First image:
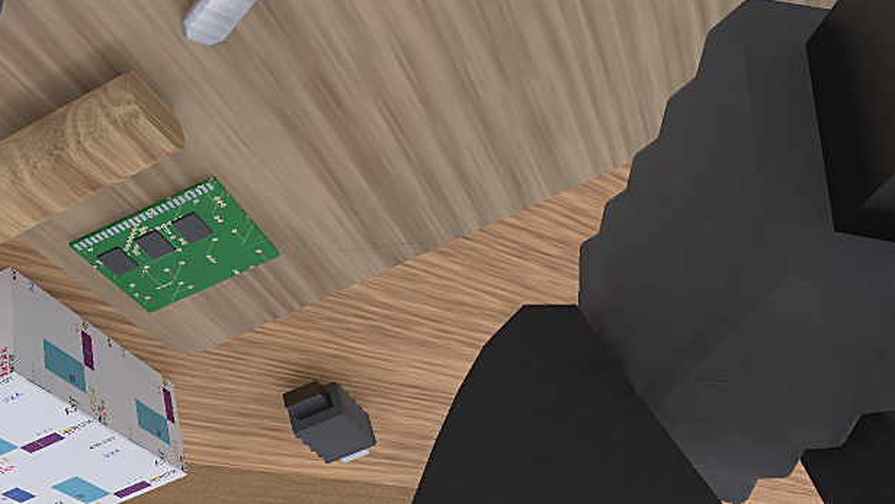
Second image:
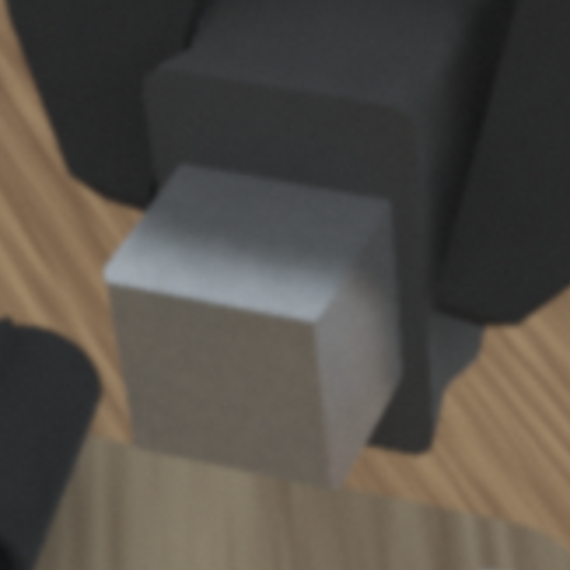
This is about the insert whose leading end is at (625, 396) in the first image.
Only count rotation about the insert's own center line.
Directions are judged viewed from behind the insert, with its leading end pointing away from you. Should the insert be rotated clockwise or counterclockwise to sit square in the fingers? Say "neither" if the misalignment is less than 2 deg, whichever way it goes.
Counterclockwise
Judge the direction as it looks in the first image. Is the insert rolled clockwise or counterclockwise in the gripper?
Clockwise
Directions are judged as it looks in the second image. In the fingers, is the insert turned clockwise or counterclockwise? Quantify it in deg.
12 deg counterclockwise
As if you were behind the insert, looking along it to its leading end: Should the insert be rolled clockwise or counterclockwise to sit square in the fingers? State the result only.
Counterclockwise
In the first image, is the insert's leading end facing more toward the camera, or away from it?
Away
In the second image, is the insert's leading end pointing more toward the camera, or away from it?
Toward
